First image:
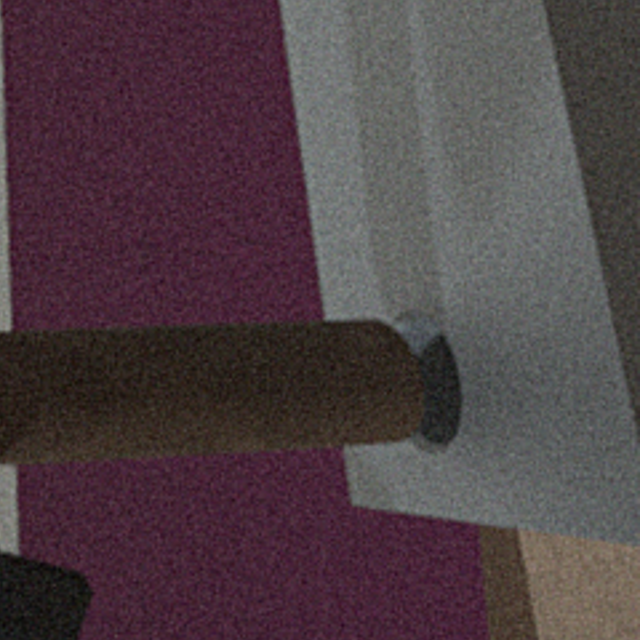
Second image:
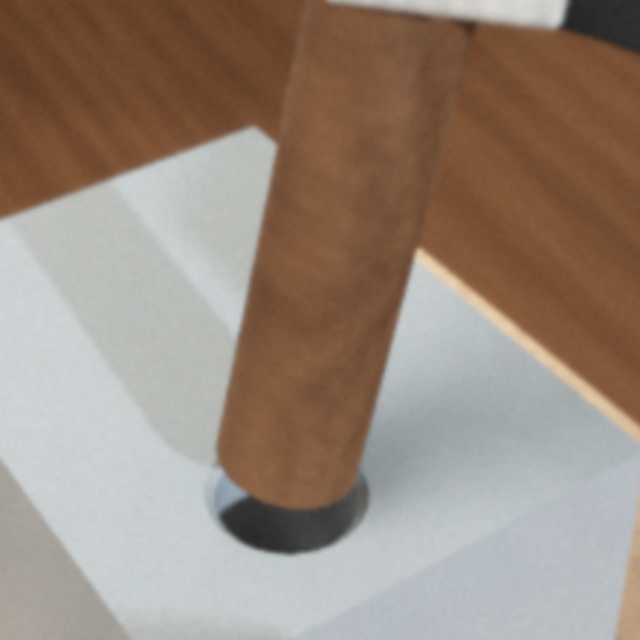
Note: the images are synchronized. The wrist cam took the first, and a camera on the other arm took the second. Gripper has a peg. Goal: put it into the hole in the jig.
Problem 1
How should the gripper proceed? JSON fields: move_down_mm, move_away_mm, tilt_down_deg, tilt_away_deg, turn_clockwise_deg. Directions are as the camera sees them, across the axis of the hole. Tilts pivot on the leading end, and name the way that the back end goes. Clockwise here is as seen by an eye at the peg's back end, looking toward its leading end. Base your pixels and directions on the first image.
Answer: {"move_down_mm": 0.0, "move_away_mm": 0.0, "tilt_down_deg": -2, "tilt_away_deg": 10, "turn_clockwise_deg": 0}
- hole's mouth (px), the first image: [420, 380]
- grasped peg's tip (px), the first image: [380, 380]
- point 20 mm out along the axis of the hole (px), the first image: [224, 380]
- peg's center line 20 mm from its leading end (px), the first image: [200, 388]
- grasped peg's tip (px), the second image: [286, 457]
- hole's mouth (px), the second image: [286, 491]
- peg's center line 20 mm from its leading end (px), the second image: [331, 266]
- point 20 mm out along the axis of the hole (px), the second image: [287, 313]
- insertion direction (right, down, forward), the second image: [0.04, 0.84, 0.54]
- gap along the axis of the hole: 4 mm
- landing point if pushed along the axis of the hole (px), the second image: [286, 491]
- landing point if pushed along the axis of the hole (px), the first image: [420, 380]
